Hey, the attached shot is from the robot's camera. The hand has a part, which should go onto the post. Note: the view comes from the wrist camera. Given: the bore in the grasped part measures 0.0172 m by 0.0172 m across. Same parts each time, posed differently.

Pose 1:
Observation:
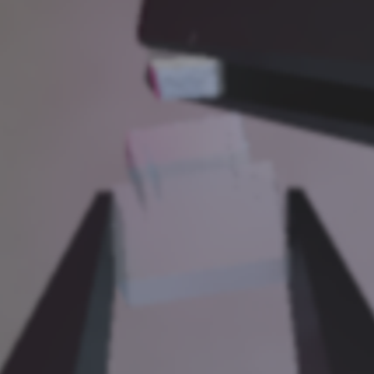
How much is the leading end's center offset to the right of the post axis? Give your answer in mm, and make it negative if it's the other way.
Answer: 0.0

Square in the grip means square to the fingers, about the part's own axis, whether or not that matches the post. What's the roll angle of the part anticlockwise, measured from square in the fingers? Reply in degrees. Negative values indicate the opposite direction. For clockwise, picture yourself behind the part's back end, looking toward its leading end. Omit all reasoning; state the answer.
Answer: 6.9

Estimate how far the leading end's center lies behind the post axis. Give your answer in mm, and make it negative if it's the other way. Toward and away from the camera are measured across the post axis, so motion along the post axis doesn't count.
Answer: 0.1

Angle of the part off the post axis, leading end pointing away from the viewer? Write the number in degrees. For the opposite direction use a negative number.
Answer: 2.8
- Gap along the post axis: 17.5 mm

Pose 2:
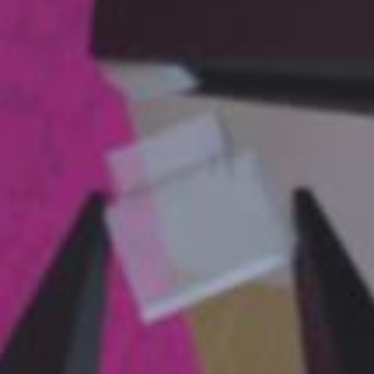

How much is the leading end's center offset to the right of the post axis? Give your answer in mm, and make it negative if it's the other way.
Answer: 1.8

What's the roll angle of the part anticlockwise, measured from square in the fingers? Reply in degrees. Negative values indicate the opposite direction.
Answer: 0.4

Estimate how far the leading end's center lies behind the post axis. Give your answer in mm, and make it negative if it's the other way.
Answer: -0.4

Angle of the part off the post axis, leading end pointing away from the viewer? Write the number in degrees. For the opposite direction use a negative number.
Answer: 3.2
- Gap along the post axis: 15.8 mm

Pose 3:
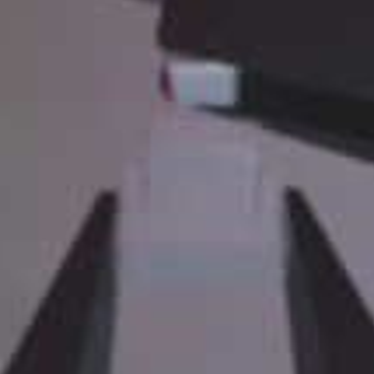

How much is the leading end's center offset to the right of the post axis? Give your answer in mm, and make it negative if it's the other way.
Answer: -0.4

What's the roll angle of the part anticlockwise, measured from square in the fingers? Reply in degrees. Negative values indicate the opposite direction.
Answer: -1.9

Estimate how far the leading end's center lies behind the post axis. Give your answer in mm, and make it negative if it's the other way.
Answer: 5.1

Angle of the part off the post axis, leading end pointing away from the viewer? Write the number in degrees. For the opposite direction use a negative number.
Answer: 17.3
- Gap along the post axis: 15.3 mm

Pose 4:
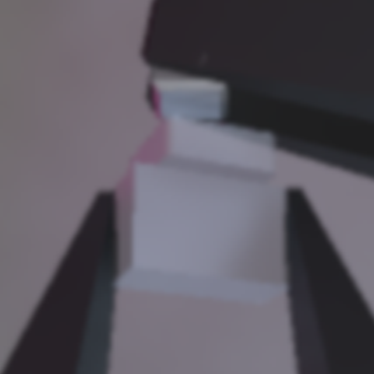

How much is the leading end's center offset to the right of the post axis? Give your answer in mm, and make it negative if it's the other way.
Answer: 1.8

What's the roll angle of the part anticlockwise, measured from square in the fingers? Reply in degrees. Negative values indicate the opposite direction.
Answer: -23.3

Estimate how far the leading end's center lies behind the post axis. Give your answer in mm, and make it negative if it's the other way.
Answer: 2.1

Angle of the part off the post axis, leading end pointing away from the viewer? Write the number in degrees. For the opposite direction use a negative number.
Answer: -1.1
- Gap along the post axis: 9.7 mm

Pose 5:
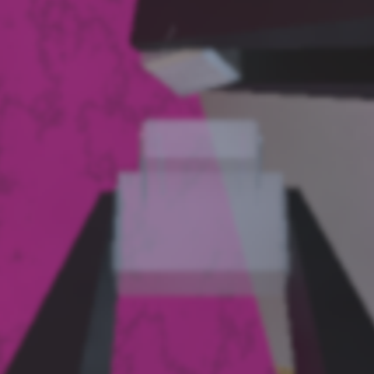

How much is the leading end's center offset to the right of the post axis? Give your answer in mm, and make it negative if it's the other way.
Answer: 1.8

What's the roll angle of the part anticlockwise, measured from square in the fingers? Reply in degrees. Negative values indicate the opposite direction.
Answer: 0.0

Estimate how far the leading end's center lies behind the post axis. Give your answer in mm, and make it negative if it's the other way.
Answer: 4.4

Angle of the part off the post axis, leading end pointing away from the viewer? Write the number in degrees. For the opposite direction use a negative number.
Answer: 4.5
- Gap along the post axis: 16.0 mm

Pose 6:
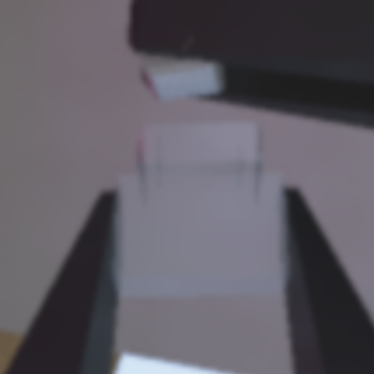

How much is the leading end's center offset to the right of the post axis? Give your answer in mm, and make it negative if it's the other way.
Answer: 1.4

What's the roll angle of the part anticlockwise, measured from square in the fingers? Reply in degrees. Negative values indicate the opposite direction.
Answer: 0.0

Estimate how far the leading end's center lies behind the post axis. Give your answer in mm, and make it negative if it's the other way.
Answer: 4.5

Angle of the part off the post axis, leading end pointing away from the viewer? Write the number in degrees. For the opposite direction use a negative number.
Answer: 5.7
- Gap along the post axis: 13.5 mm

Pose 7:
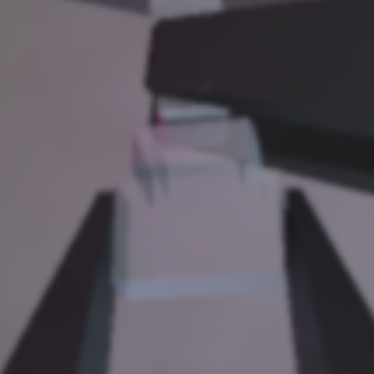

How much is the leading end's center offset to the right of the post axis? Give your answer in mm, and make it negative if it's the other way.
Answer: 0.5

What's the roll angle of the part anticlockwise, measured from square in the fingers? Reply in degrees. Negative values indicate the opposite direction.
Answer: 8.7

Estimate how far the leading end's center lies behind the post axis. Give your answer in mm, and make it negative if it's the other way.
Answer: 0.4

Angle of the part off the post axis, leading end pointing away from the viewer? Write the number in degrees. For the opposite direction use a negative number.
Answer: -2.9
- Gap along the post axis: 4.0 mm

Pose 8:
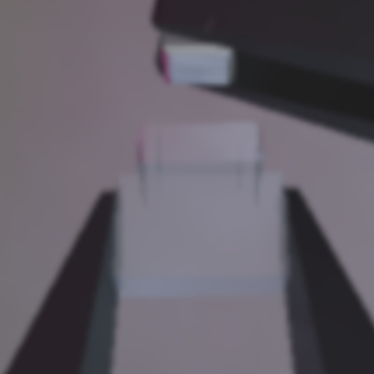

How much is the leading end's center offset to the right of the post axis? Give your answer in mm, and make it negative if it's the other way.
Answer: 0.0

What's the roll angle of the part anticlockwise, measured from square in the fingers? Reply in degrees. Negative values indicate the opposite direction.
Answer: 0.0

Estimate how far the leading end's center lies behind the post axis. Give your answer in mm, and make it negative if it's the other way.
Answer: 0.0

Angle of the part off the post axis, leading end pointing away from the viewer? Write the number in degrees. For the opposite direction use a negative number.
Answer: 0.0
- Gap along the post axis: 20.0 mm
